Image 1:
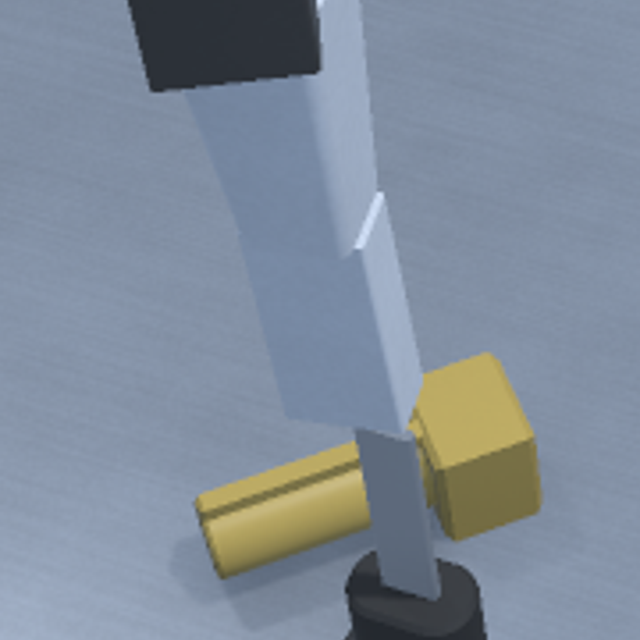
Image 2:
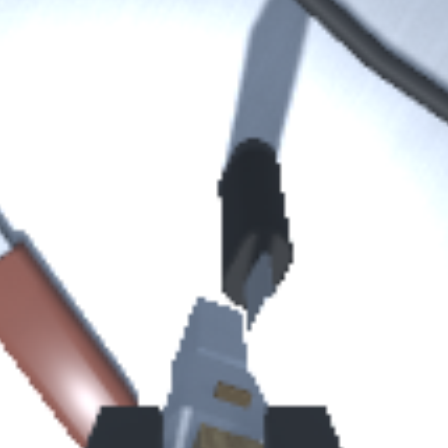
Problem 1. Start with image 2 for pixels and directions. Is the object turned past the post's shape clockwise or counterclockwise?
counterclockwise
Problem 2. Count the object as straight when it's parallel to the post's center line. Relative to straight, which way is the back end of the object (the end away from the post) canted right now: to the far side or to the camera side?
Camera side
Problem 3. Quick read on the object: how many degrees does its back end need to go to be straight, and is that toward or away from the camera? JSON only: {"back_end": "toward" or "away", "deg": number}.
{"back_end": "away", "deg": 2}
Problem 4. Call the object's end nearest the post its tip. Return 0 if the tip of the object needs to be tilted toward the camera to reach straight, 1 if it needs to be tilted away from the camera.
0
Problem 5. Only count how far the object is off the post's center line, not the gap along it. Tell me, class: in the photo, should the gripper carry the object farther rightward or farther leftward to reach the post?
It should carry it farther rightward.
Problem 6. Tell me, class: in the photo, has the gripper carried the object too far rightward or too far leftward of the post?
It has carried it too far leftward.
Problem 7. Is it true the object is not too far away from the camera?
Yes
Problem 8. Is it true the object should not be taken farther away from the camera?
No
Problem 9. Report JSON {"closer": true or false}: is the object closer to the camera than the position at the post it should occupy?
{"closer": true}
